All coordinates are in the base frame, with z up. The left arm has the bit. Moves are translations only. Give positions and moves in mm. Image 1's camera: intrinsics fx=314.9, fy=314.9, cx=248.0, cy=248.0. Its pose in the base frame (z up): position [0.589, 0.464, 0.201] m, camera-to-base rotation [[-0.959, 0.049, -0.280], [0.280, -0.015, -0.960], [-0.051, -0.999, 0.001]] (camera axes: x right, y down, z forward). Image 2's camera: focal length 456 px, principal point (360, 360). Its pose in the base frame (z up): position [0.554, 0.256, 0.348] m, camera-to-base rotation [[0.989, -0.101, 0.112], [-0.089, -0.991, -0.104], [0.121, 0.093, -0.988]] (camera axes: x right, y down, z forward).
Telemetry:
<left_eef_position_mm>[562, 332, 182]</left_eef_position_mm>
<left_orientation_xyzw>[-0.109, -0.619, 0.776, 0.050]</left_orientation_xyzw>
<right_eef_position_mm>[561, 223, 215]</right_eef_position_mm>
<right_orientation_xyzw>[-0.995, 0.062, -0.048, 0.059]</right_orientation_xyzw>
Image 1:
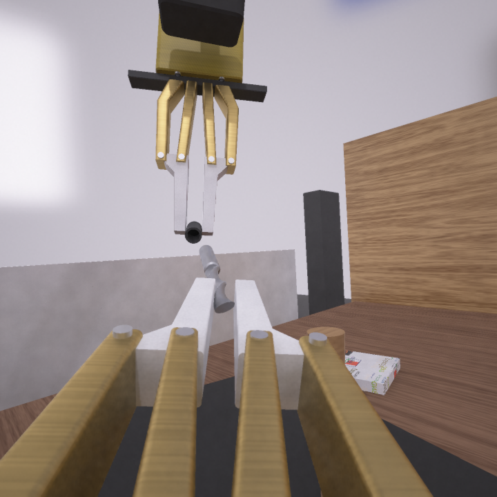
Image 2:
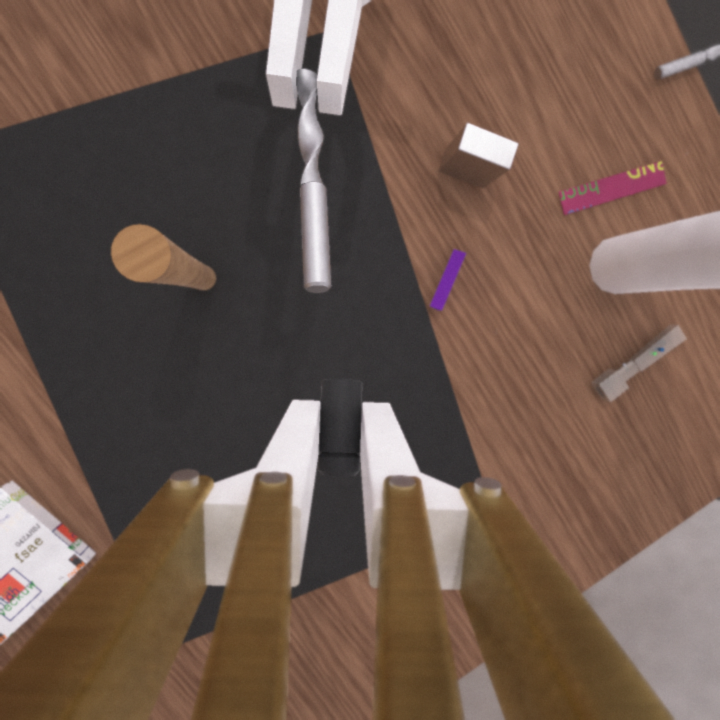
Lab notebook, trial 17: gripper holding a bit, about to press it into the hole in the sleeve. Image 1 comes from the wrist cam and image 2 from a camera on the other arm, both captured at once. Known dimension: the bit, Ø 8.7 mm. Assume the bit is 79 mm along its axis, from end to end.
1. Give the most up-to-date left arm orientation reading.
[-0.109, -0.619, 0.776, 0.050]
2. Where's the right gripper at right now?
[561, 223, 215]
